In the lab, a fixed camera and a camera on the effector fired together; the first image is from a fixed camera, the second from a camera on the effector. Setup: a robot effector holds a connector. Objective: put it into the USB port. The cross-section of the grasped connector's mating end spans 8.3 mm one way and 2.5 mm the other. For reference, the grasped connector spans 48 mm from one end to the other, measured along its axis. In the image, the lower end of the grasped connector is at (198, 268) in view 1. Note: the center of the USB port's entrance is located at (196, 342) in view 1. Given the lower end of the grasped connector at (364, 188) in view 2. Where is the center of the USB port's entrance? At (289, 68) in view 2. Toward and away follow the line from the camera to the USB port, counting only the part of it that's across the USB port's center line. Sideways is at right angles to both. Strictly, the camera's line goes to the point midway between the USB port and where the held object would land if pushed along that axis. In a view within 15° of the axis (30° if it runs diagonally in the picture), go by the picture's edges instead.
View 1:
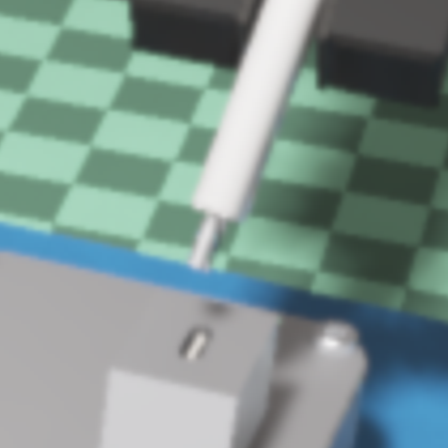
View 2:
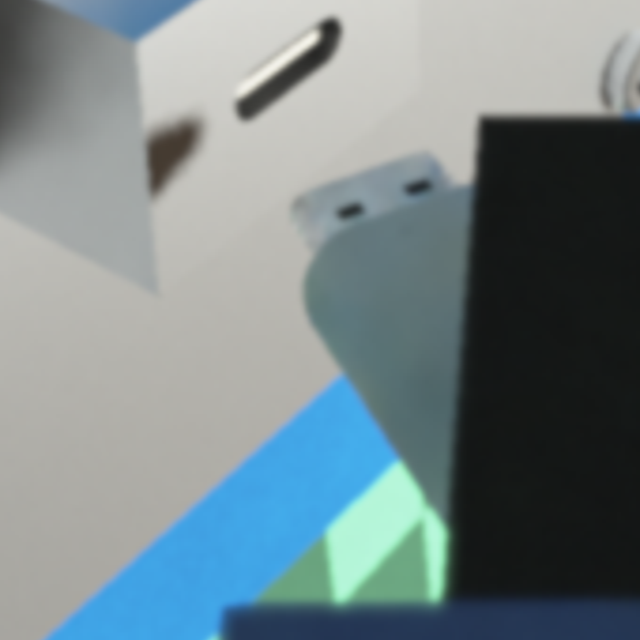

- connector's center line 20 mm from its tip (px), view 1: (254, 116)
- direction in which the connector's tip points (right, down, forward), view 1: [-0.34, 0.93, 0.15]
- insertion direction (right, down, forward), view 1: [-0.07, 0.80, 0.59]
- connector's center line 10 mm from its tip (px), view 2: (437, 287)
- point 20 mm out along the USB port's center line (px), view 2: (597, 207)
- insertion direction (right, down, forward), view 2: [-0.82, -0.29, 0.48]
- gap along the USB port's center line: 8.2 mm
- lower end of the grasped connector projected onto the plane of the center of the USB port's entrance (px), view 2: (242, 131)
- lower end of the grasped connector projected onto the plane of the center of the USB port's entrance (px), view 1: (190, 325)

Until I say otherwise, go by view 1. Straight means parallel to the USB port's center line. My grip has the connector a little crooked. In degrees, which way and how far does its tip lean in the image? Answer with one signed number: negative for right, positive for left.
13°

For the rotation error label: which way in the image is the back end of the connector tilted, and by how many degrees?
Right, 13°

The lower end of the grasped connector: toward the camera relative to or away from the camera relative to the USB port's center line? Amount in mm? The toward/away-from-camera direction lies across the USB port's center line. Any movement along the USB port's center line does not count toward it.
4.2 mm away

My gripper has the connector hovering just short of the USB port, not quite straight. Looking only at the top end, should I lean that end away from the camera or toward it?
Toward the camera.

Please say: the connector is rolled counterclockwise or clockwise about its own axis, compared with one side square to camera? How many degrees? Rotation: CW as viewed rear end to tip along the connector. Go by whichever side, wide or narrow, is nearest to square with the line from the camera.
Hard to tell from this view: somewhere between 15 degrees clockwise and 16 degrees counterclockwise. A closer look or another angle would help.

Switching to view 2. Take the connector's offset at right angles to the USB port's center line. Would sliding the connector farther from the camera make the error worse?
No
